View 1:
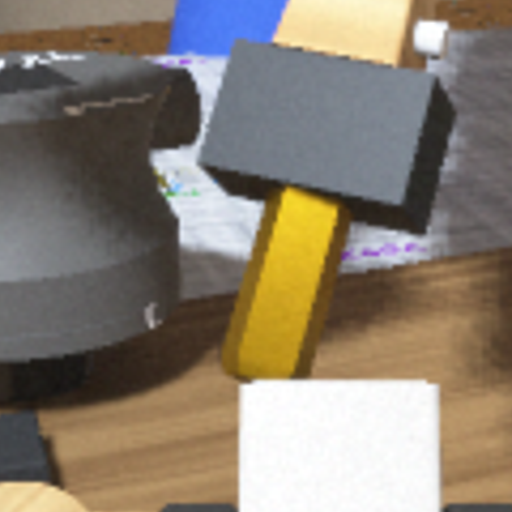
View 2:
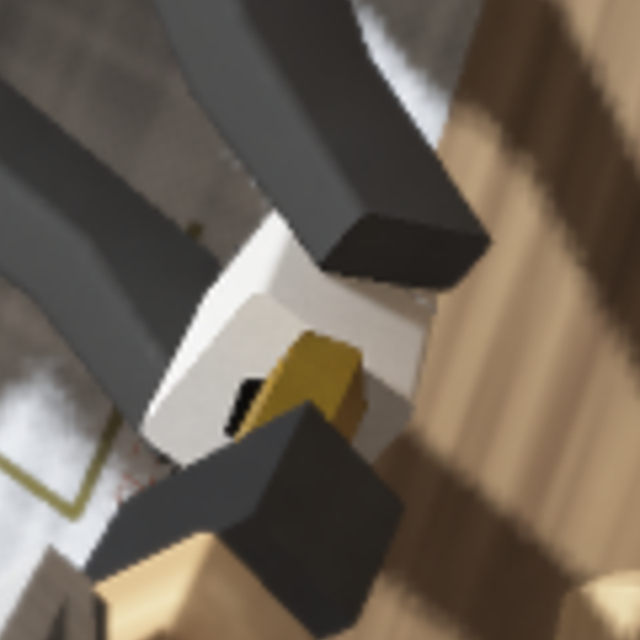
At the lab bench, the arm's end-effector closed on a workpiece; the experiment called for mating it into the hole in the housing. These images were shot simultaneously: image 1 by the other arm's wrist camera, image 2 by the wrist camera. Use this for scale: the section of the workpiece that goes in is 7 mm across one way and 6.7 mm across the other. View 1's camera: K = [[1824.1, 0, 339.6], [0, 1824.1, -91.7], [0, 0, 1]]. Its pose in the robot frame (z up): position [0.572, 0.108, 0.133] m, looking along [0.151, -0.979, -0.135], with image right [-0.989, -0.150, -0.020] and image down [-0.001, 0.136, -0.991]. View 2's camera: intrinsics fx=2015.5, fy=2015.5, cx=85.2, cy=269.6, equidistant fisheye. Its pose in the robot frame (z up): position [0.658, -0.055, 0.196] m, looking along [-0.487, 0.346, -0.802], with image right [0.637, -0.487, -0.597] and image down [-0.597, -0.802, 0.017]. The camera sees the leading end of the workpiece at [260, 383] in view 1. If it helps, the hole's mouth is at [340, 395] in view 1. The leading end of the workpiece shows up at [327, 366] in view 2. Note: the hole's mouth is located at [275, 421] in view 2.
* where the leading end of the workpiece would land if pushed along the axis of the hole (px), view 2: [329, 361]
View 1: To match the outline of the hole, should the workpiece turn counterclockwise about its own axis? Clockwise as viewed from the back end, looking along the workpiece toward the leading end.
yes
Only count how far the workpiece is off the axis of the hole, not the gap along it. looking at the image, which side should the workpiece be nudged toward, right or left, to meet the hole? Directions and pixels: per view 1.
right
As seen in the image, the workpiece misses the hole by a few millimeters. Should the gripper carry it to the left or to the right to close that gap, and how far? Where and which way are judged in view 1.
To the right, 6.0 mm
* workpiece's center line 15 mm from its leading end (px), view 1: [313, 195]
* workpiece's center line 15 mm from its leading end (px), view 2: [257, 508]
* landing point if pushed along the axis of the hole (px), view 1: [260, 395]
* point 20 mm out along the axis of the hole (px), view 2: [222, 568]
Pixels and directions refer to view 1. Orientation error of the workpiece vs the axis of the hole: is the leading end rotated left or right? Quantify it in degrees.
left, 15°
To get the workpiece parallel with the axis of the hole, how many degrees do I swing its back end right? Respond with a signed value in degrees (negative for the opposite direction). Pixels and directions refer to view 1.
-15
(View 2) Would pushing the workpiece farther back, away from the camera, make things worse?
No
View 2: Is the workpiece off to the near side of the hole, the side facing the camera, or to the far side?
near
